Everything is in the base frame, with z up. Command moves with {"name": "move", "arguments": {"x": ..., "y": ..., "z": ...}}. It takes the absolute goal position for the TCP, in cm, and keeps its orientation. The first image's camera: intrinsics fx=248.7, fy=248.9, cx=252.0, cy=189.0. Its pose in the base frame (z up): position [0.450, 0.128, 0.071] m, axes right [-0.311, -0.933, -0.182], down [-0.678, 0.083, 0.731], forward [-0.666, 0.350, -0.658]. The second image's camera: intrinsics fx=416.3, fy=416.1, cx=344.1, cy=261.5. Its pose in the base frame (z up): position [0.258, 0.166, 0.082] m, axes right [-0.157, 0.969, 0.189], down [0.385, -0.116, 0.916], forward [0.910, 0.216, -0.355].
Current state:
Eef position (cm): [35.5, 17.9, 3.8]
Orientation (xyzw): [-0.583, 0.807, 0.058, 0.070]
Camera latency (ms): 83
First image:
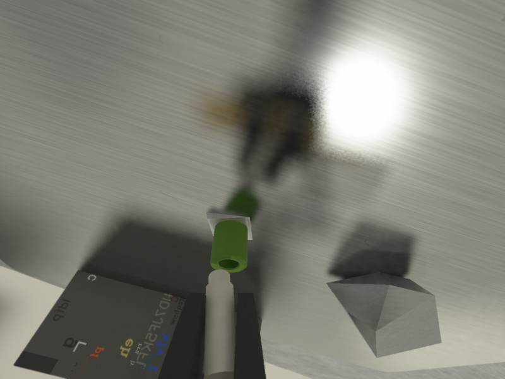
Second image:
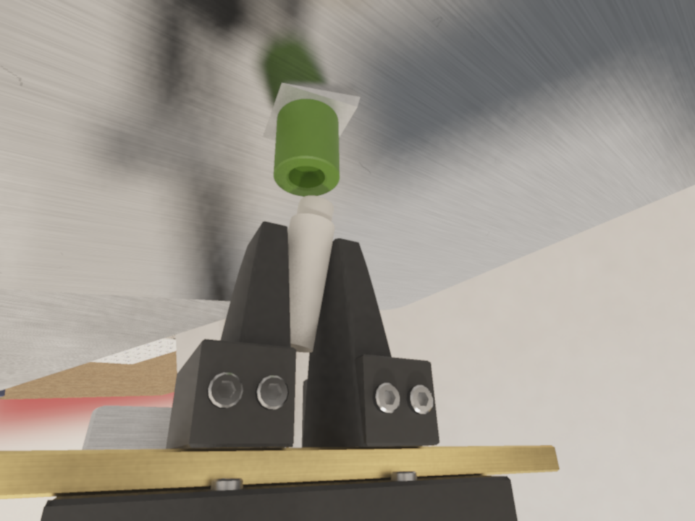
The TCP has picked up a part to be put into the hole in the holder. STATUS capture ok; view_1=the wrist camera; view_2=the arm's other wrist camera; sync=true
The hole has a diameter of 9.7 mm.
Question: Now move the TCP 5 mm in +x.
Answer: {"name": "move", "arguments": {"x": 36.0, "y": 17.9, "z": 3.8}}

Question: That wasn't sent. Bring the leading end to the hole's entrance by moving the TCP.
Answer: {"name": "move", "arguments": {"x": 35.2, "y": 17.7, "z": 3.2}}
